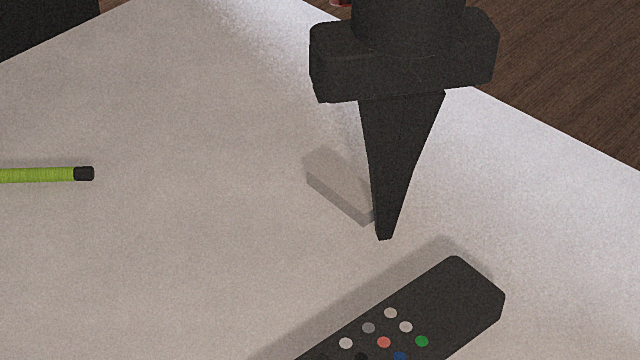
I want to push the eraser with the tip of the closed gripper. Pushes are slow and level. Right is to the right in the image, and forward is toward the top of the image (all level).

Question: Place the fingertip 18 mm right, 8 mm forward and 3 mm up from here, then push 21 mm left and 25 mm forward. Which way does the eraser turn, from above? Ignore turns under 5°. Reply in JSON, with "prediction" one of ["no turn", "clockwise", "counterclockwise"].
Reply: {"prediction": "counterclockwise"}
